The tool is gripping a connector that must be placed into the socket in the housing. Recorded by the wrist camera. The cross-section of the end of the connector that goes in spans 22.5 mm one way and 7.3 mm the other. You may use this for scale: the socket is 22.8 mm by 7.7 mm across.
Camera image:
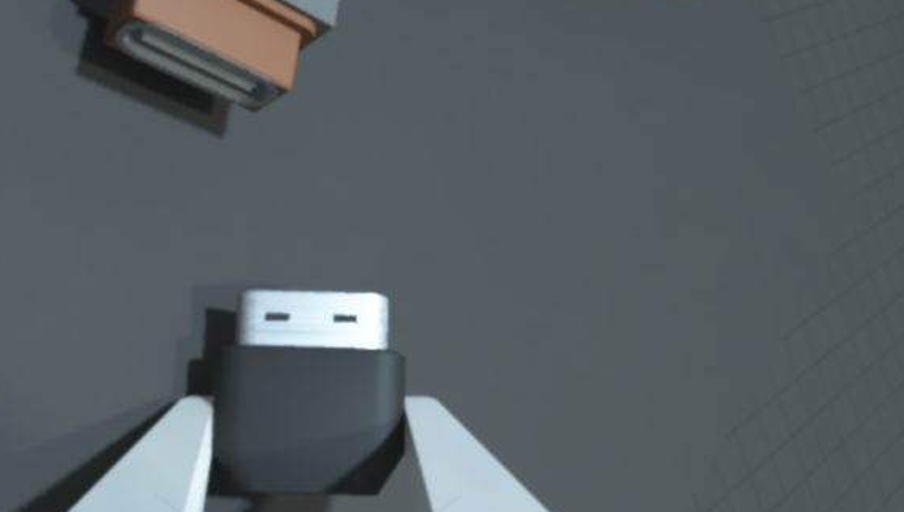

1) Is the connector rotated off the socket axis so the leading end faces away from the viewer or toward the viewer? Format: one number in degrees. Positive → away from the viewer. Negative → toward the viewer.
-4
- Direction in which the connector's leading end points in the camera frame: [0.03, -0.98, 0.21]

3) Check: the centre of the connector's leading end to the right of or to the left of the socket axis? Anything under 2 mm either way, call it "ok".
Right

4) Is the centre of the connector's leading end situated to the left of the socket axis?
No
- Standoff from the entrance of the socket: 27.2 mm
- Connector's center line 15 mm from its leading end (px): (309, 396)

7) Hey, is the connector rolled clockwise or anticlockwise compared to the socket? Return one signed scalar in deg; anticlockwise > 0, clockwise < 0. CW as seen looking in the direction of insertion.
36
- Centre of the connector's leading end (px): (312, 297)

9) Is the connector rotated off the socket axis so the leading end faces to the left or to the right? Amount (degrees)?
7° left

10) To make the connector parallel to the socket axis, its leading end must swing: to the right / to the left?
Right
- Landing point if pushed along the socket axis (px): (337, 134)

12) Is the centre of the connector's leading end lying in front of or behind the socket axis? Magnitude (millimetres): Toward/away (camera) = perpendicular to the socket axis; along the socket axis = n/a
12.0 mm behind

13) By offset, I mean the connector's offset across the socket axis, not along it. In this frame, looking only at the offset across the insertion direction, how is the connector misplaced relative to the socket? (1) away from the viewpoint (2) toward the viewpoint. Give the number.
1
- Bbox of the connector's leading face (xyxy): [237, 289, 386, 303]
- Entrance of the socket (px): (199, 67)
